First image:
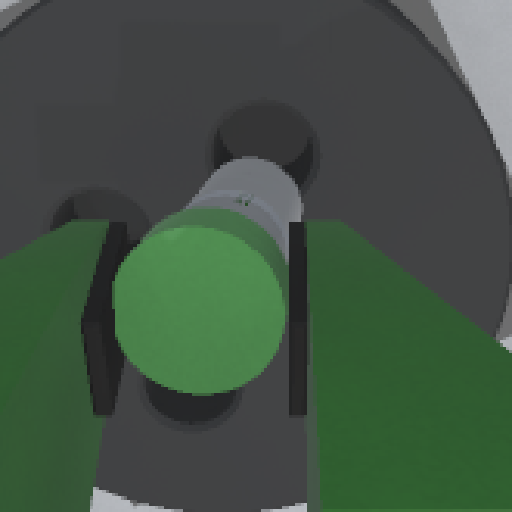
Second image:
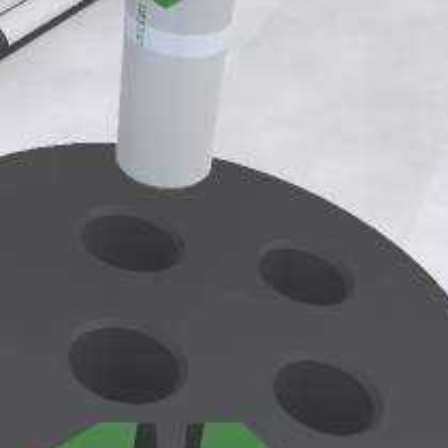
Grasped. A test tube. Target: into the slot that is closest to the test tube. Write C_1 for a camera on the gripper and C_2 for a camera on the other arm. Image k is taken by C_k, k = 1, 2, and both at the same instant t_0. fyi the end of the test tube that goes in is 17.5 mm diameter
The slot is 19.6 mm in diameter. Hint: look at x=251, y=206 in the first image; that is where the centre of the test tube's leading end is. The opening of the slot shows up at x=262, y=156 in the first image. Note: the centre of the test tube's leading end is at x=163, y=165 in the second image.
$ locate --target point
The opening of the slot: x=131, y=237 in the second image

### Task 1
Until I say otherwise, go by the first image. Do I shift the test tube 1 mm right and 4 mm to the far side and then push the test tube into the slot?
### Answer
Not yet. That move goes the wrong way. Tilt the test tube's rear end 6° right and 5° to the far side, pivoting on its tip. Move the test tube 1 mm right and 4 mm to the near side. Then push it straight in.
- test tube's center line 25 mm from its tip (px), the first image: x=230, y=247
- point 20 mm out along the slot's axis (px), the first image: x=259, y=189
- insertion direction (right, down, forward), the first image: [0.00, -0.33, 0.94]
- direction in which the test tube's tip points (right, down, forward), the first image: [0.09, -0.24, 0.97]
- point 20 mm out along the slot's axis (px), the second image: x=151, y=150
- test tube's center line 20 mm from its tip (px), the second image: x=173, y=63
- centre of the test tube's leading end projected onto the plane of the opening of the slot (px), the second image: x=143, y=248
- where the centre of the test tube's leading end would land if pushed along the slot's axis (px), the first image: x=255, y=173
